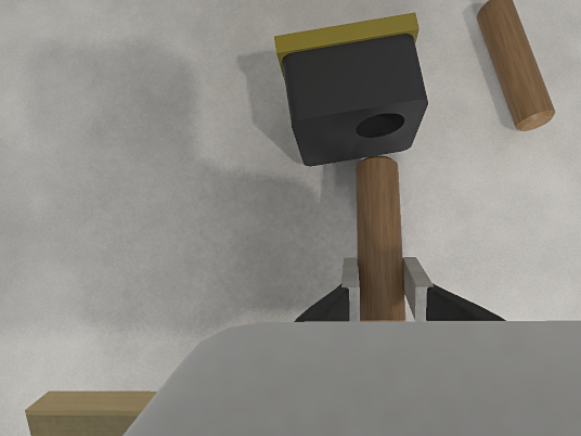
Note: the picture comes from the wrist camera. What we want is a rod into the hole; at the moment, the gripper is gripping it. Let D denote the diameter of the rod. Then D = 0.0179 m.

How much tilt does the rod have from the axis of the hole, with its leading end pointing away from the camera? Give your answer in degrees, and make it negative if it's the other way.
6
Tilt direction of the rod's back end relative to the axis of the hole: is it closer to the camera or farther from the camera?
closer
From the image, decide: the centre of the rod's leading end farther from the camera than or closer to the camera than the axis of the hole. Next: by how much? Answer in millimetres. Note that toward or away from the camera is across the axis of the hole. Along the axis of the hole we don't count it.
farther, 10.0 mm
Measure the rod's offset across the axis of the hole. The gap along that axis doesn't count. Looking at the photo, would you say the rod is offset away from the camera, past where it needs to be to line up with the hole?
Yes
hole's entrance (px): [380, 126]
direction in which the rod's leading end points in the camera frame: [0.00, -0.97, 0.25]
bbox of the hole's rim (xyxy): [355, 113, 404, 137]
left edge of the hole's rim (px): [356, 131]
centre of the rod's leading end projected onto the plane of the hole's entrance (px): [372, 138]
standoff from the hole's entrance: 11.4 mm
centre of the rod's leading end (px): [376, 163]
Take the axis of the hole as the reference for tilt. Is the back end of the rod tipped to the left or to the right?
left
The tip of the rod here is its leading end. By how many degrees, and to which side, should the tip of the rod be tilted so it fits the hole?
8° to the left
